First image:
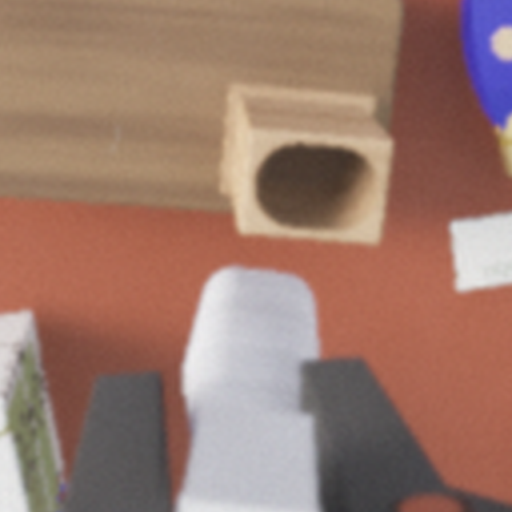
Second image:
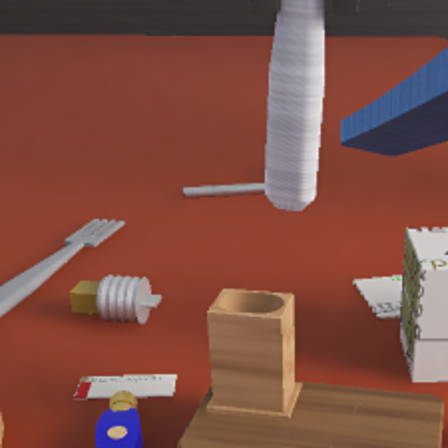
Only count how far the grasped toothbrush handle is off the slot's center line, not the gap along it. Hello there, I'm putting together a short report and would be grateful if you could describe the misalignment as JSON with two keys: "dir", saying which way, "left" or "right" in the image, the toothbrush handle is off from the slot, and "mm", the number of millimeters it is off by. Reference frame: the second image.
{"dir": "right", "mm": 13.0}

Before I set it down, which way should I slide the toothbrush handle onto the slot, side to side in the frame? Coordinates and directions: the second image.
Left

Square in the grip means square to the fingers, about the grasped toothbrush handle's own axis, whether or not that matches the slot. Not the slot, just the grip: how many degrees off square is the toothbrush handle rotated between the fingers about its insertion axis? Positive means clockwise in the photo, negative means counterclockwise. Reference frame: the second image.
10°

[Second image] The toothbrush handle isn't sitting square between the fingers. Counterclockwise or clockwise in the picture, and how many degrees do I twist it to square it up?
Counterclockwise, 10°

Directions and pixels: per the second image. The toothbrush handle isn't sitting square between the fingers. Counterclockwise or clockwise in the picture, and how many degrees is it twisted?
Clockwise, 10°

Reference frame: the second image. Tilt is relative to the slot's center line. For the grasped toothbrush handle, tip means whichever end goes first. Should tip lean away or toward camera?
toward

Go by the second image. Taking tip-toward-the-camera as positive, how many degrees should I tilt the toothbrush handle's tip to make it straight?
6 degrees

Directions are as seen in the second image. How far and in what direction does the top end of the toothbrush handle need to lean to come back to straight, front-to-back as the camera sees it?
6° away from the camera

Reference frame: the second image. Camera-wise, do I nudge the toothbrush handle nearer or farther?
nearer

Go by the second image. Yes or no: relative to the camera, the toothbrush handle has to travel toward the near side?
Yes

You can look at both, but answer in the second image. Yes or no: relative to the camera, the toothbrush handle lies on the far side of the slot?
Yes

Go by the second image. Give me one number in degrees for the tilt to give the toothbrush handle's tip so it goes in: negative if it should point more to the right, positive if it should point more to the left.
-4°

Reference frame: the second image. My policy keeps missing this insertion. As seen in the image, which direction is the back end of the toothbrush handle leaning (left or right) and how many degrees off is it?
Right, 4 degrees

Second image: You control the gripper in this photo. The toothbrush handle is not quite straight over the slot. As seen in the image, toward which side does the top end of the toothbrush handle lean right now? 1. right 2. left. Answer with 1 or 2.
1
